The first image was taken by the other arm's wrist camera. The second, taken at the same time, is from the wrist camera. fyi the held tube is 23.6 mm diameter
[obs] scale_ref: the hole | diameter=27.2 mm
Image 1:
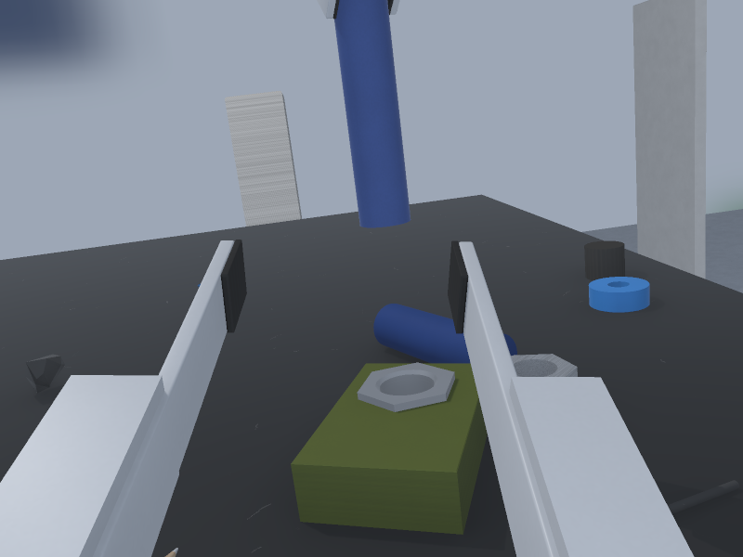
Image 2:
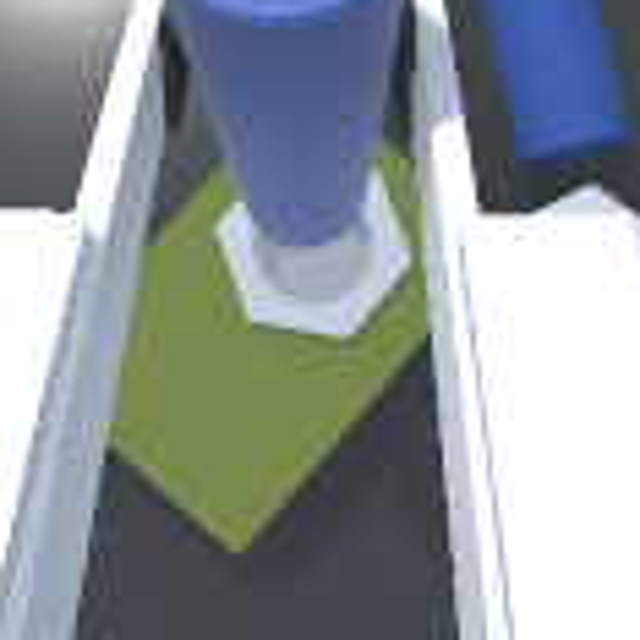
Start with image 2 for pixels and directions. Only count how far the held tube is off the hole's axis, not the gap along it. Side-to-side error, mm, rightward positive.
-1 mm

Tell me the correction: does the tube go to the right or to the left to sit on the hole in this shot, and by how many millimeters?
To the right, 1 millimeter

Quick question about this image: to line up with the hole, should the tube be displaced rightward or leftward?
It should be displaced rightward.
